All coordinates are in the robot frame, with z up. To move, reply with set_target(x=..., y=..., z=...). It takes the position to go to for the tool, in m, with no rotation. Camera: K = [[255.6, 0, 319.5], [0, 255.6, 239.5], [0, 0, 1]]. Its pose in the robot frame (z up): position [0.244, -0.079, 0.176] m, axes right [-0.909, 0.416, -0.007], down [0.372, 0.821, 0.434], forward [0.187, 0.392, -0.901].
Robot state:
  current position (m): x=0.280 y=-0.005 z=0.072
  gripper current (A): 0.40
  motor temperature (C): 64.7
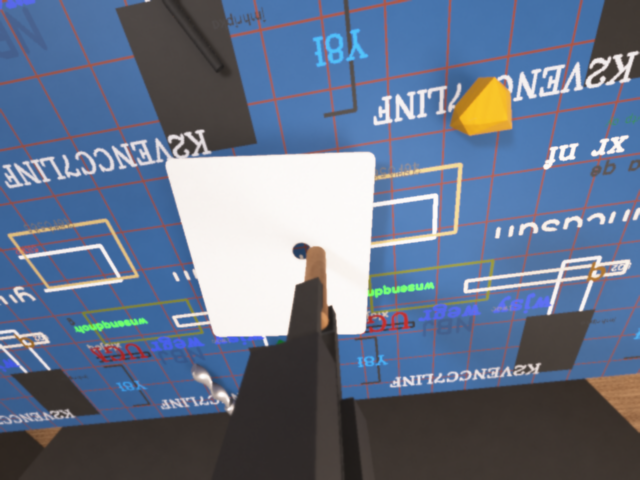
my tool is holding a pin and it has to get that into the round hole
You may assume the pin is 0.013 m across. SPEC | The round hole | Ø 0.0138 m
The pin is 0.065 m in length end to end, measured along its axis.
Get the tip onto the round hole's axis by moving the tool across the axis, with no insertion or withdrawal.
set_target(x=0.290, y=-0.008, z=0.072)
